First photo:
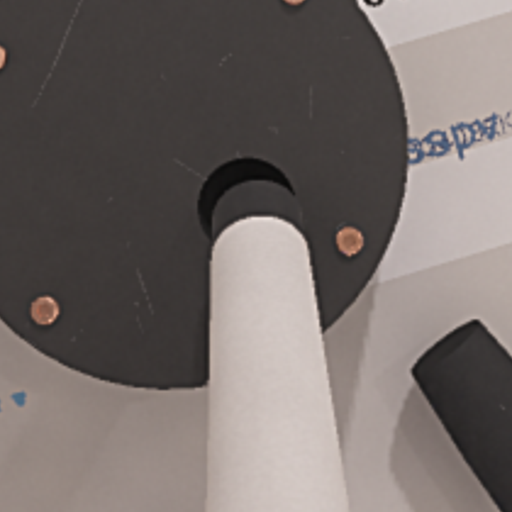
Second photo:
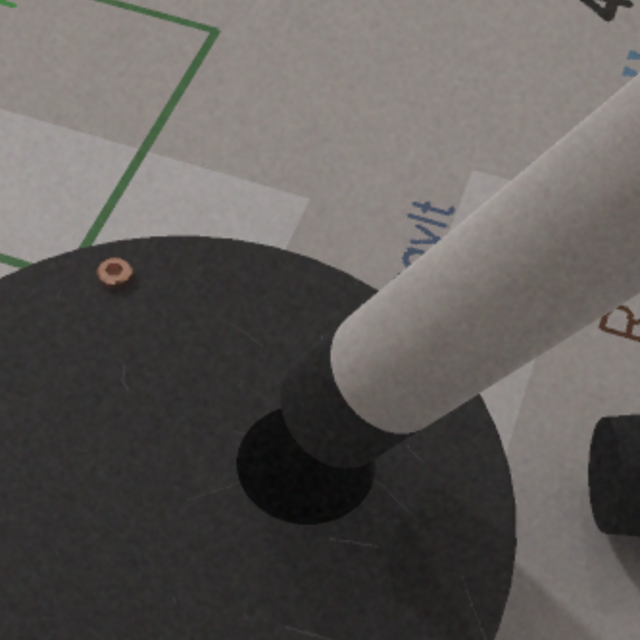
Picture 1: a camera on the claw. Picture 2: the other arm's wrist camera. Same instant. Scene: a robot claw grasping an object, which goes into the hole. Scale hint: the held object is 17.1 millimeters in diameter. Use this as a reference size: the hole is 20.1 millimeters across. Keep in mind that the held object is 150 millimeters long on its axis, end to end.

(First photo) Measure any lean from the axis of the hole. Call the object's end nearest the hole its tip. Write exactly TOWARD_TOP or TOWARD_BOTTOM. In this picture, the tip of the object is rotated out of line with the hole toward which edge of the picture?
TOWARD_TOP
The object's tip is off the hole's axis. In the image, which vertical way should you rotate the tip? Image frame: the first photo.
Down
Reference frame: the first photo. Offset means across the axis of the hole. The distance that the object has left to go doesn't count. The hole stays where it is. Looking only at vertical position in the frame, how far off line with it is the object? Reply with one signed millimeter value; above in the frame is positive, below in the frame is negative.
-2 mm
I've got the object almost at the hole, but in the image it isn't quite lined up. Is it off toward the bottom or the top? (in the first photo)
bottom
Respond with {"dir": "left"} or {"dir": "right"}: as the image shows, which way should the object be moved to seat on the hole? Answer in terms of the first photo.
{"dir": "left"}
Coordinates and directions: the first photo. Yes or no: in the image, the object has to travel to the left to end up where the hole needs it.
Yes
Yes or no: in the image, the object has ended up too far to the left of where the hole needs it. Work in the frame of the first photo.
No
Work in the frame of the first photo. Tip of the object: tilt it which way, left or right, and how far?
7° to the right
